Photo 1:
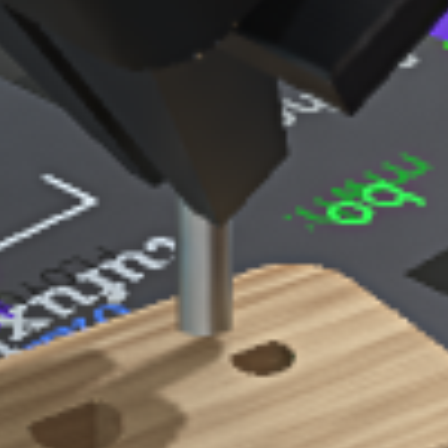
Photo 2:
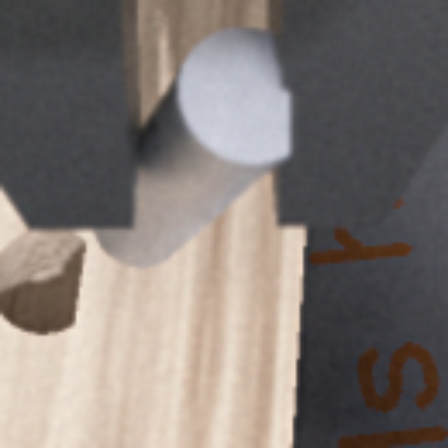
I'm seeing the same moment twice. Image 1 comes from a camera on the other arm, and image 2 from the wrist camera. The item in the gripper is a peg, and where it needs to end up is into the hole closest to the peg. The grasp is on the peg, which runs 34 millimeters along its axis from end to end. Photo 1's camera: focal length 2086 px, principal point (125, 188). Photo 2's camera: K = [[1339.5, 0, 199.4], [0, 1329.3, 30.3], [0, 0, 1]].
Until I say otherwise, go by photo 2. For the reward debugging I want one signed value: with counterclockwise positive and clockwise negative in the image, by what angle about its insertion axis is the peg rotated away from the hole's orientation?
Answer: 6°
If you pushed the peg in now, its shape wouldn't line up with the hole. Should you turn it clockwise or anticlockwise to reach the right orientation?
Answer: Turn it clockwise.
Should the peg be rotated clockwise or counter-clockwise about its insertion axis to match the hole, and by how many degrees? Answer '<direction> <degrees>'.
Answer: clockwise 6
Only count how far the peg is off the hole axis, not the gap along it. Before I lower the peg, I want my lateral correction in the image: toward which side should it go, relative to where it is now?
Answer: The left.
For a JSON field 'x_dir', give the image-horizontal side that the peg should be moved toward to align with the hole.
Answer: left
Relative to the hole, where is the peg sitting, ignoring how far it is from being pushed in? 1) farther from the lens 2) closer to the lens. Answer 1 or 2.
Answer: 1
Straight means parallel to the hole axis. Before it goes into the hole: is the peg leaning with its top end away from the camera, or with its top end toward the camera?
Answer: toward
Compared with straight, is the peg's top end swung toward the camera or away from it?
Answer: The top end is swung toward the camera.
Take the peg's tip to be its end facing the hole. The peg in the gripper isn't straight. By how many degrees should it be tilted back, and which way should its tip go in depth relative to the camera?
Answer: 13°, tip toward the camera
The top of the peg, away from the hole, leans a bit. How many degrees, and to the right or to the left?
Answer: 10° to the right
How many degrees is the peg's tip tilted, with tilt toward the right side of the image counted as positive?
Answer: -10°
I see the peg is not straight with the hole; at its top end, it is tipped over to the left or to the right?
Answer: It is tipped to the right.
